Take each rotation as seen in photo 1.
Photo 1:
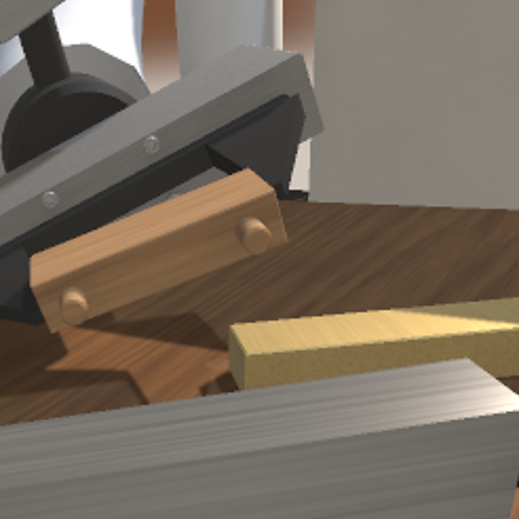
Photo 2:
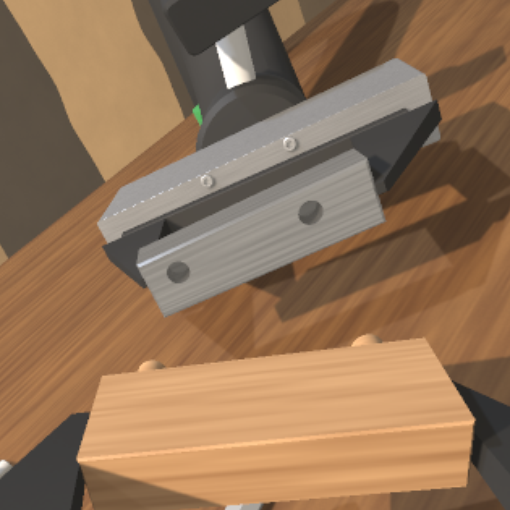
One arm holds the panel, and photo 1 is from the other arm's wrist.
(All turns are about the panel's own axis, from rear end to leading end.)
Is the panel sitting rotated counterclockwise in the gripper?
No
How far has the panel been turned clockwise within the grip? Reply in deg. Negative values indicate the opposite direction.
5
